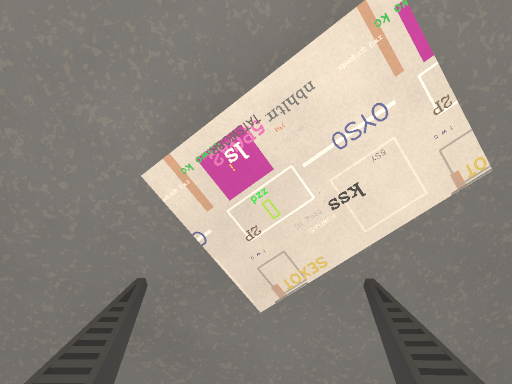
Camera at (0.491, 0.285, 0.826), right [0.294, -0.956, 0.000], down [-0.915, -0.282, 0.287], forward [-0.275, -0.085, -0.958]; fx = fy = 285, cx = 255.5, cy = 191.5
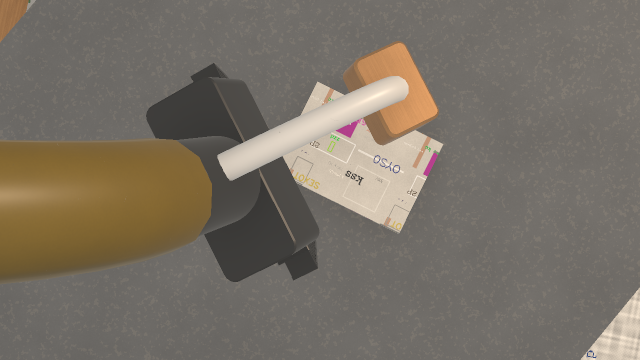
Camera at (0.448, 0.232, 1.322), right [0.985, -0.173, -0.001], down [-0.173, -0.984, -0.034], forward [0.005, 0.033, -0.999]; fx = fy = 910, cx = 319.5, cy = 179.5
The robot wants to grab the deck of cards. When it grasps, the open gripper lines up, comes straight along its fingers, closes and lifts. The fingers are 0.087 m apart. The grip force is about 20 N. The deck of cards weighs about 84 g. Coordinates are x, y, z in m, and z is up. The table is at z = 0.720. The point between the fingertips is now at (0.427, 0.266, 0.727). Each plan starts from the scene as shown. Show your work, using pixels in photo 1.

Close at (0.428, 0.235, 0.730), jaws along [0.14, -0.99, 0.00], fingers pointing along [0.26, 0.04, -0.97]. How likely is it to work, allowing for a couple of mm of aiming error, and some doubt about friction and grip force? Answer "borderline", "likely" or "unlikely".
Open fingertips: (222, 287) and (434, 317)
Their height above the table: 0.010 m
Way in: clear.
The fingers overlap it by 0.008 m from their tips.
They only catch its edge, so the first finger pushes it aside.
Answer: unlikely

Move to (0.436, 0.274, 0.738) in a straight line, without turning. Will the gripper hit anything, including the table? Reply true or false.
Path of the gripper's tip: (255, 282) to (240, 273)
Height above the table: 0.007 m to 0.018 m
Nothing is in the way.
Answer: false

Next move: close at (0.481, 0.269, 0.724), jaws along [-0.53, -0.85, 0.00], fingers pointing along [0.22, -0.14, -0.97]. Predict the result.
Open fingertips: (205, 47) and (359, 232)
Their height above the table: 0.004 m
Way in: clear.
The fingers overlap it by 0.016 m from their tips.
Width at the pads: 0.064 m
Once gripped, the pads press on it head-on.
Weight: about 84 g
Center of mass: (310, 167)
The pads can hold that.
Answer: It's held firmly, and lifts cleanly.

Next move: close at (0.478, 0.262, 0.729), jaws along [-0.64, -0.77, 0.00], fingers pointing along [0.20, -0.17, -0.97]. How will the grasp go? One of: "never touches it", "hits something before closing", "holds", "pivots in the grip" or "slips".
Open fingertips: (238, 49) and (365, 259)
Their height above the table: 0.009 m
Way in: clear.
The fingers overlap it by 0.010 m from their tips.
Width at the pads: 0.064 m
Once gripped, the pads press on it head-on.
Weight: about 84 g
Center of mass: (310, 167)
The pads can hold that.
Answer: holds

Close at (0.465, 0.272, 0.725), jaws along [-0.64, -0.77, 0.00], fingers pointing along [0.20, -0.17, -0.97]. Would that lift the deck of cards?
Open fingertips: (198, 83) and (325, 276)
Their height above the table: 0.005 m
Way in: clear.
The fingers overlap it by 0.014 m from their tips.
Width at the pads: 0.064 m
Once gripped, the pads press on it head-on.
Weight: about 84 g
Center of mass: (310, 167)
The pads can hold that.
Answer: Yes

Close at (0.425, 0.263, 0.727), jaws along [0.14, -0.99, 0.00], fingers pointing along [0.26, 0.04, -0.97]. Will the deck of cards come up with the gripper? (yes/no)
Open fingertips: (151, 271) and (364, 301)
Their height above the table: 0.007 m
Way in: clear.
The fingers overlap it by 0.011 m from their tips.
They meet a corner or a slope.
That's too steep for friction to hold.
Answer: no
